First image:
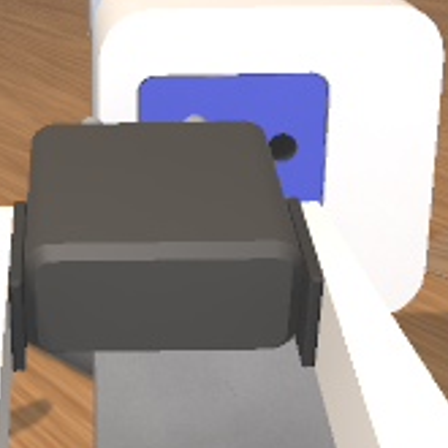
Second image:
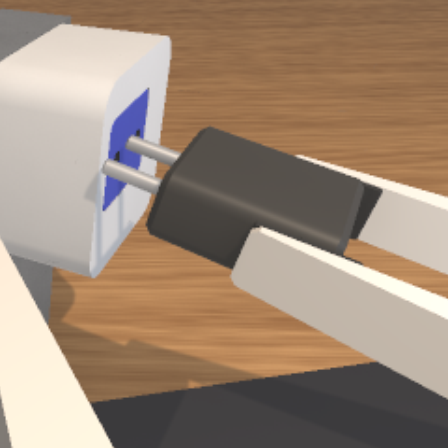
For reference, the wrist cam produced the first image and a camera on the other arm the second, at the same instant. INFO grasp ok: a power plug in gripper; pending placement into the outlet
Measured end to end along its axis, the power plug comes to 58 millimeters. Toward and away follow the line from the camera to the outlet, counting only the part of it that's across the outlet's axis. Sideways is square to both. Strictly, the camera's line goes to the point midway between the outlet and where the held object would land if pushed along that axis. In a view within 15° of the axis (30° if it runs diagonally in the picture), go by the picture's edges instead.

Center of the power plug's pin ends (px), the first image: [143, 125]
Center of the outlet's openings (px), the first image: [232, 148]
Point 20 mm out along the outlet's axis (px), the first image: [247, 183]
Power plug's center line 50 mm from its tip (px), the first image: [159, 275]
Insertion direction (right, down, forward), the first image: [-0.02, -0.34, 0.94]
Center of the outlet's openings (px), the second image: [127, 148]
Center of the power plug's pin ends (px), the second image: [116, 153]
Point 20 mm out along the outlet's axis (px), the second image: [197, 162]
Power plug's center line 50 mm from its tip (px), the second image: [308, 227]
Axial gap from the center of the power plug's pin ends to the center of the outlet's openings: 1.9 mm
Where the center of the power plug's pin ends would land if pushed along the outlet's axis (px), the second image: [109, 151]
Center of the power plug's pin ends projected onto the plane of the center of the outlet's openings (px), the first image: [142, 122]

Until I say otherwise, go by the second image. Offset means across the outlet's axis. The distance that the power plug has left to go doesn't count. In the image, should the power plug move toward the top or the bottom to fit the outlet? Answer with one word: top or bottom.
top

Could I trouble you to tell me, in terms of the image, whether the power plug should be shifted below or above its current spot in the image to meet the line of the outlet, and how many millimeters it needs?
Above, 1.9 mm

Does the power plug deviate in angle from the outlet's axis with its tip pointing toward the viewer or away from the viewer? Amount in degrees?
Toward, 4 degrees

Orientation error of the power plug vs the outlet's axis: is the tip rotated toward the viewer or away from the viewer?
Toward

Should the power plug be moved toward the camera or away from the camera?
away from the camera

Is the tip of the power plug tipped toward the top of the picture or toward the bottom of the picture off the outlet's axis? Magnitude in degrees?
Up, 10 degrees

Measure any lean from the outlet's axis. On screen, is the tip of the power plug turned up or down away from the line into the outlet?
up

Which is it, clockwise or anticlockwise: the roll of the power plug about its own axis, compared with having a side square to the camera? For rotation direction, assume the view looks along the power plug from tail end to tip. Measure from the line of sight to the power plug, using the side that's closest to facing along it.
Anticlockwise

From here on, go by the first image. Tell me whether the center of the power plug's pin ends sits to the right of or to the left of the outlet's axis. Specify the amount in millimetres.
Left, 14.2 mm

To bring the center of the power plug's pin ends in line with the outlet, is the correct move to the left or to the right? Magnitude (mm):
Right, 14.2 mm

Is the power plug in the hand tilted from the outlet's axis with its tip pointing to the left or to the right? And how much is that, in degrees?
Right, 4 degrees

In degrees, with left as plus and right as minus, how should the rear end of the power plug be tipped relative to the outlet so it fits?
-4°
